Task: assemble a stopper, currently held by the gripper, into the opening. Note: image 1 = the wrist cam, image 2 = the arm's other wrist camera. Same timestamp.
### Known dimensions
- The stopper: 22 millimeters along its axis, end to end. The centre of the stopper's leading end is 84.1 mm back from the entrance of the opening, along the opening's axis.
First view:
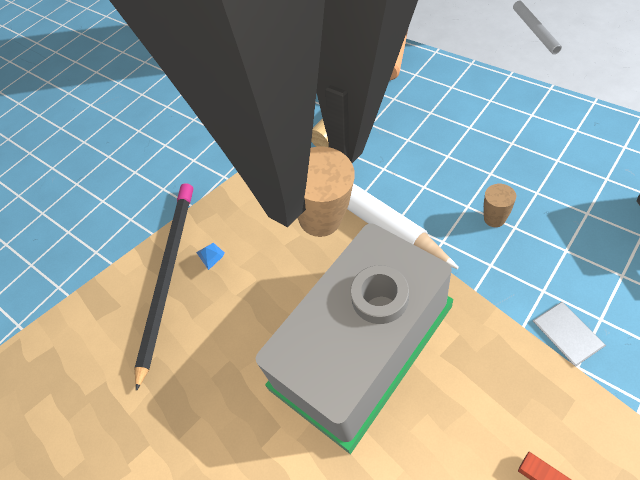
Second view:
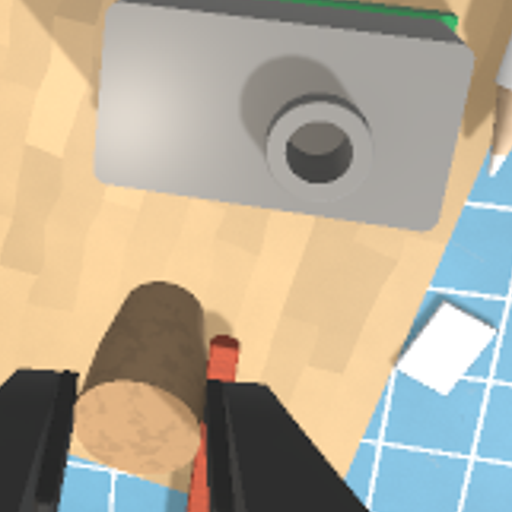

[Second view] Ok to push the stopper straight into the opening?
Not yet. Swing the stopper's rear end 11.0° nearer to the camera, pivoting on its leading end. Move the stopper 25.4 mm to the right. Then guide it straight in.
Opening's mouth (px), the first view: (379, 289)
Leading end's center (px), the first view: (319, 218)
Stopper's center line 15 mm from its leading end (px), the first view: (320, 189)
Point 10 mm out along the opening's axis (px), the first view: (378, 278)
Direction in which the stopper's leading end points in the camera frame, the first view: [-0.03, 0.46, 0.89]
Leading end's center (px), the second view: (163, 313)
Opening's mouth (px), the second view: (319, 152)
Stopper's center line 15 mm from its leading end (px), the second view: (145, 387)
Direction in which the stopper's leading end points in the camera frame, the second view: [0.16, -0.47, 0.87]
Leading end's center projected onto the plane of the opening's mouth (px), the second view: (214, 141)
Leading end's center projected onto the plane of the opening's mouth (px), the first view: (347, 334)
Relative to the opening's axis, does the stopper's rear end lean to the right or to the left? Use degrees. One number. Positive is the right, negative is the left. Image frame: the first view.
8.2
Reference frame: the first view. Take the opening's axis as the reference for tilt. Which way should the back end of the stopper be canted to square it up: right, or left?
It should be canted left.
